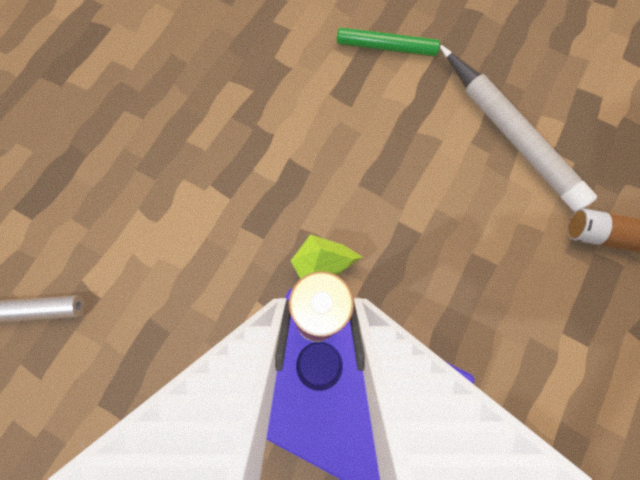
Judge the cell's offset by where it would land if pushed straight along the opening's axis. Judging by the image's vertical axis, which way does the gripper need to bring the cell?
Down
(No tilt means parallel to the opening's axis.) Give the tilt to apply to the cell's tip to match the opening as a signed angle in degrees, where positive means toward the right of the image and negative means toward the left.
+2°
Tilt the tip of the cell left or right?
Right
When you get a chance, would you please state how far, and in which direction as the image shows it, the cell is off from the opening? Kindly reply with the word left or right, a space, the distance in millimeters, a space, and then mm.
left 1 mm
